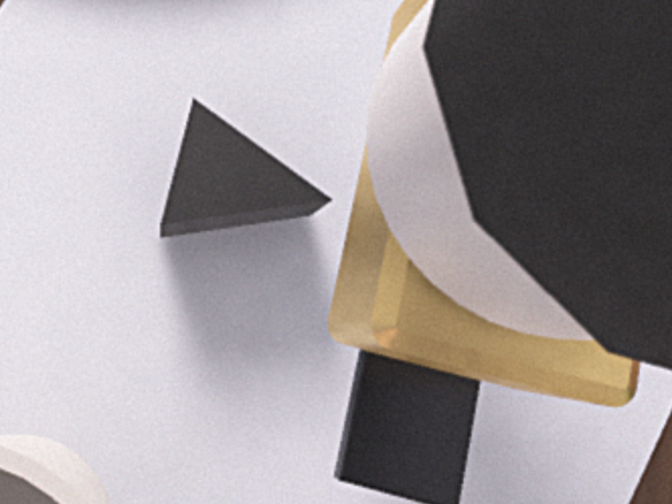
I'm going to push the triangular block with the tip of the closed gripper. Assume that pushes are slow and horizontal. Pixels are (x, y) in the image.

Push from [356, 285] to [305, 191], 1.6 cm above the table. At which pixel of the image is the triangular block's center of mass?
[224, 183]

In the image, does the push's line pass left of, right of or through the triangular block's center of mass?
Right of it

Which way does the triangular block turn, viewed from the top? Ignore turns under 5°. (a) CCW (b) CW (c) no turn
a
